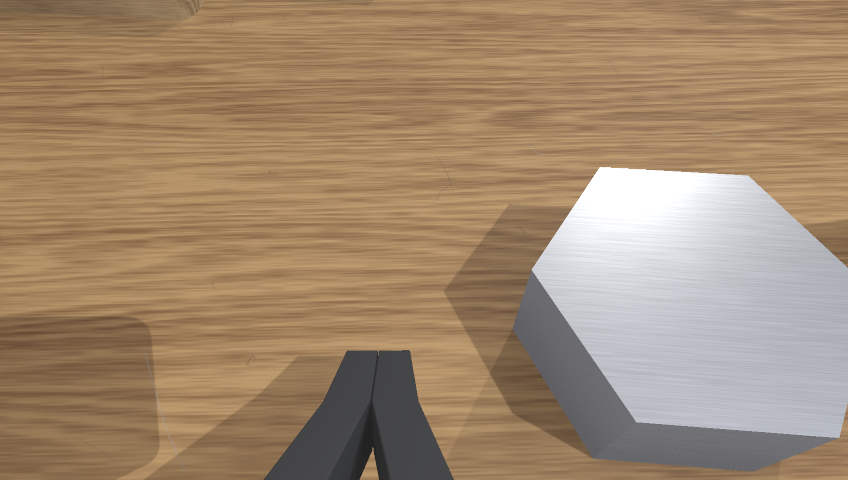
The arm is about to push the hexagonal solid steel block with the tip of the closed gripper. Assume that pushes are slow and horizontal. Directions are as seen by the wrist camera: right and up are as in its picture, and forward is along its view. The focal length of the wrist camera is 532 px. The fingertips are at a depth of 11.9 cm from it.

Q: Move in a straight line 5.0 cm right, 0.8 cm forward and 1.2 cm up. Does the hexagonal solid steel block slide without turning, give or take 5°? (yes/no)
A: yes
